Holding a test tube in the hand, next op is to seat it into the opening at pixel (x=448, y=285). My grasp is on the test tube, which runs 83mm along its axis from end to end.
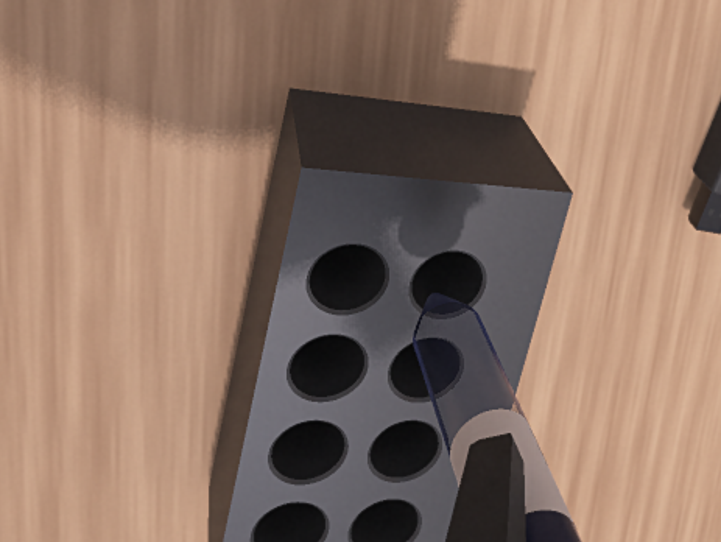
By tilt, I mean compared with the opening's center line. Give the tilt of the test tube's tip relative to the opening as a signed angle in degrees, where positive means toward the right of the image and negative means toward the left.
-1.6°
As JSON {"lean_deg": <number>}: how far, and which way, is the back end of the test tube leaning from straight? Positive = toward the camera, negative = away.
{"lean_deg": 2.5}
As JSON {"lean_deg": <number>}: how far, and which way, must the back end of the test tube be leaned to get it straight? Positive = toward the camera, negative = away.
{"lean_deg": -2.5}
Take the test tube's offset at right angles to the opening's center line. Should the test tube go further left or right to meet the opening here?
right
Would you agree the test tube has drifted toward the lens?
Yes
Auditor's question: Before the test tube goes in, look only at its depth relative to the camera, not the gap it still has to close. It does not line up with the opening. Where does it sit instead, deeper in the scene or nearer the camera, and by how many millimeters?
Nearer the camera, 7 mm
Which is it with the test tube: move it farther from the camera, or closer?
Move it farther from the camera, 7 mm.
